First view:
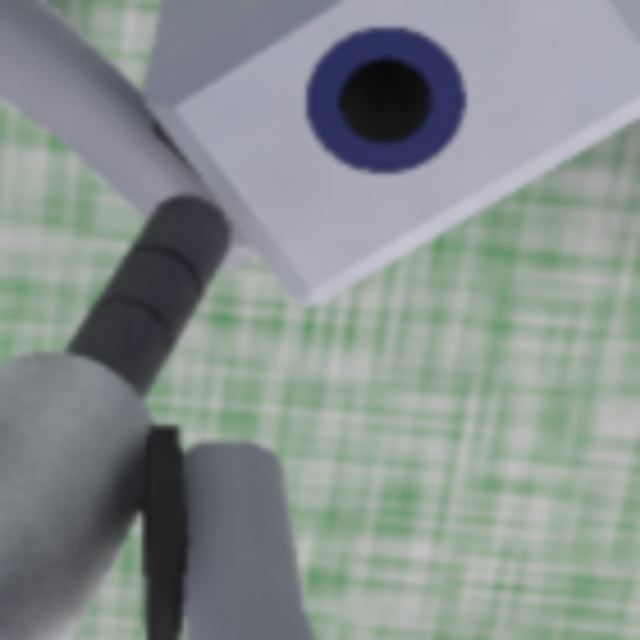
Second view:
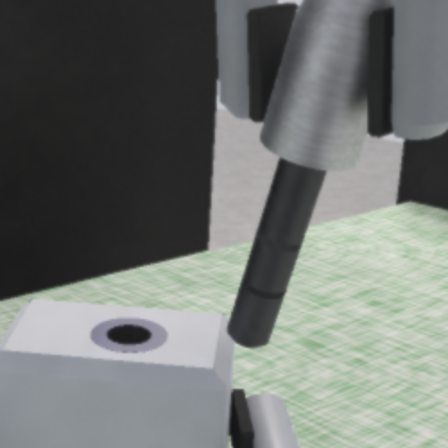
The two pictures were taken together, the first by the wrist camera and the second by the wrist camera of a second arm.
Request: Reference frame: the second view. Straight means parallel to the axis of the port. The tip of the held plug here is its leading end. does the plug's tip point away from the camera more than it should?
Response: yes
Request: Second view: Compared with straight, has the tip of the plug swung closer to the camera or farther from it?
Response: farther
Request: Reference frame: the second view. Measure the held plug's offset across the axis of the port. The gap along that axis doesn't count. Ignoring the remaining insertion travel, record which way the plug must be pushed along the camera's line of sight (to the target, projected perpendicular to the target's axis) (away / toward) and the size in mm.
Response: Away, 1.0 mm
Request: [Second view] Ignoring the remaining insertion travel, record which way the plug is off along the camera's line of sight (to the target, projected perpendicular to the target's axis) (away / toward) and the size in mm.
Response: Toward, 1.0 mm
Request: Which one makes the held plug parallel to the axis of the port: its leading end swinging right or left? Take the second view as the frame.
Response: right
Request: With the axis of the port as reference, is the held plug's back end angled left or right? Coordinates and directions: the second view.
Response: right
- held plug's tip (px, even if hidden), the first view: (193, 227)
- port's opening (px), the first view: (385, 101)
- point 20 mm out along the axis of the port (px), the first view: (388, 218)
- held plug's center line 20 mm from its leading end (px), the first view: (112, 360)
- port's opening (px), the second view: (129, 334)
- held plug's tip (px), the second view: (246, 339)
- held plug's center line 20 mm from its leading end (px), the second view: (285, 217)
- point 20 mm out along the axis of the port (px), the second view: (131, 205)
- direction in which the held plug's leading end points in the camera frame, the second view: [-0.19, 0.83, 0.52]
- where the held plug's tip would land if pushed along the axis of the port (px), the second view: (246, 343)
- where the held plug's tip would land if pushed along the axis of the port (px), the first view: (194, 223)
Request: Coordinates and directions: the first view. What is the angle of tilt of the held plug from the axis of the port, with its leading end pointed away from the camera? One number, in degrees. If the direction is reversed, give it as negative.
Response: -3
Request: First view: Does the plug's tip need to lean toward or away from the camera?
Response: It needs to lean away from the camera.
